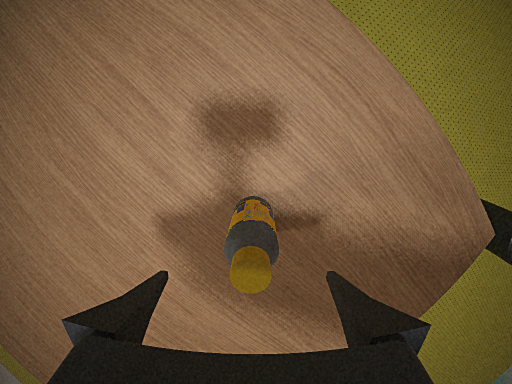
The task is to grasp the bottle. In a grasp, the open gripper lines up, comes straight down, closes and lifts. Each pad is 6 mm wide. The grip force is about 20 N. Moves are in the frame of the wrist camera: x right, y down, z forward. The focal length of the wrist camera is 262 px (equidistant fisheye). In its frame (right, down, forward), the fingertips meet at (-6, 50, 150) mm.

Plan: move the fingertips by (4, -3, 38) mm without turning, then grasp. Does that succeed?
Yes

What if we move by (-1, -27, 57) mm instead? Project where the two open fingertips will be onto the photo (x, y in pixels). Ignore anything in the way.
(188, 221) and (307, 220)

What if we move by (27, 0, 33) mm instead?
(218, 262) and (349, 259)

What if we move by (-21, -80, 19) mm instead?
(147, 150) and (289, 146)

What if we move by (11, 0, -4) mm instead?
(183, 277) and (345, 275)
